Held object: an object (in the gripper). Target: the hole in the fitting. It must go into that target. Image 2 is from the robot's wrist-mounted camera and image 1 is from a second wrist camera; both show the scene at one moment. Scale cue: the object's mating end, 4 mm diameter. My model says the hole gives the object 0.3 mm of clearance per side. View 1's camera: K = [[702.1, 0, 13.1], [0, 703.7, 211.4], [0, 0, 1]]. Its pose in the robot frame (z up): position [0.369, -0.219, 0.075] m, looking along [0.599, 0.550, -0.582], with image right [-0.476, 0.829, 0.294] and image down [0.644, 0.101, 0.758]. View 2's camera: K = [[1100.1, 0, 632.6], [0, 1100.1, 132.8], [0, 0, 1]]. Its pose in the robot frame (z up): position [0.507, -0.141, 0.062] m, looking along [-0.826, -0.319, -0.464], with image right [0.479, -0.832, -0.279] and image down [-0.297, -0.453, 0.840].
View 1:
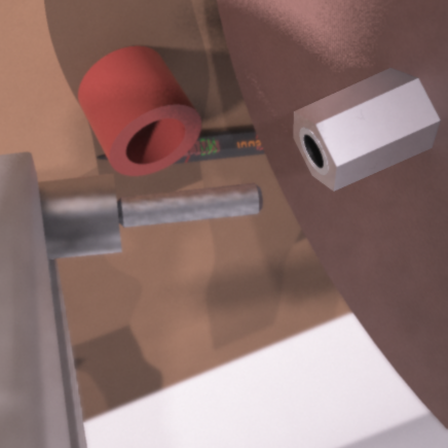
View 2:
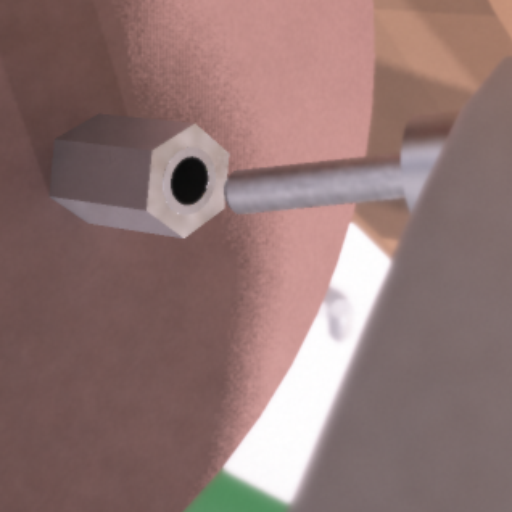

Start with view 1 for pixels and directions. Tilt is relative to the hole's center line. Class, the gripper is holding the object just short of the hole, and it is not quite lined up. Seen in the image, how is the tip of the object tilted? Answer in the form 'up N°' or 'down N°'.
down 19°
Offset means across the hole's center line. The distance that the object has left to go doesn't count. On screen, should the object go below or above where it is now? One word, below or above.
above
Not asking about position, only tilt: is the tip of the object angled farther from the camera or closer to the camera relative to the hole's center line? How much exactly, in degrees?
2 deg closer
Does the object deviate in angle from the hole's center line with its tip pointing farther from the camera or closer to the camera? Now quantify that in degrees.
2 deg closer
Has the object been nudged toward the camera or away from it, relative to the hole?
Away from it
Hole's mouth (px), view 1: [313, 151]
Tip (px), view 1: [260, 197]
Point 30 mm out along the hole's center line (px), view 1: [93, 249]
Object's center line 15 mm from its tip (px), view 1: [141, 210]
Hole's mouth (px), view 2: [189, 180]
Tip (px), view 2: [231, 193]
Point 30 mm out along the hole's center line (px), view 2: [455, 215]
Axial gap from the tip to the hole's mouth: 8 mm
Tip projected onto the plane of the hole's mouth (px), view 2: [165, 184]
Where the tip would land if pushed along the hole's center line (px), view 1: [320, 171]
